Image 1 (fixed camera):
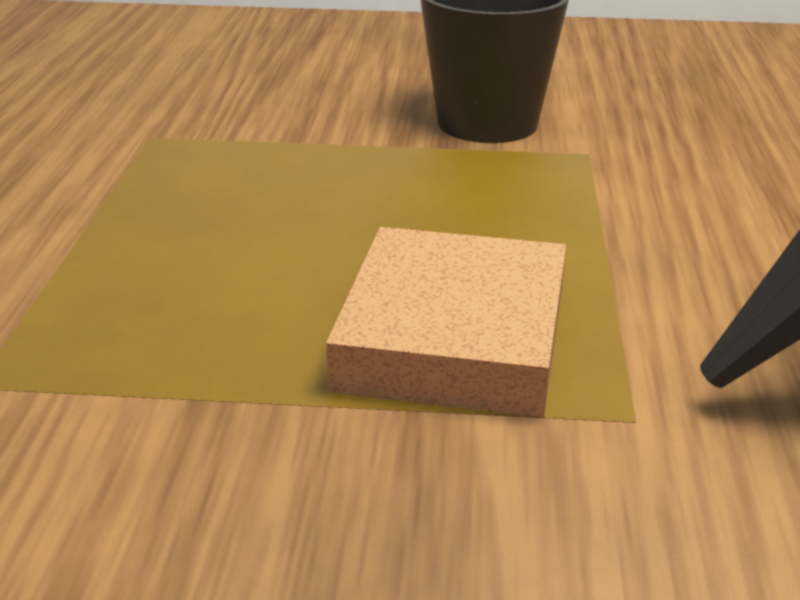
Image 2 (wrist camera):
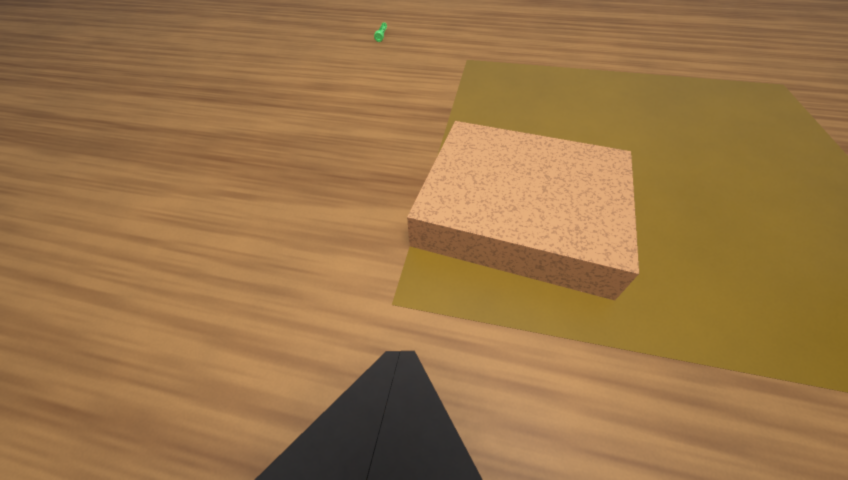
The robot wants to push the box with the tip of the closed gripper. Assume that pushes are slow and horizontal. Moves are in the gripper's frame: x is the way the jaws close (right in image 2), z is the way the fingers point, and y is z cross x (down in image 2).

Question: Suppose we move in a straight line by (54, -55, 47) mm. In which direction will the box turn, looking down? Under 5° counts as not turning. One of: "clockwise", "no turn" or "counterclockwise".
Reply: no turn
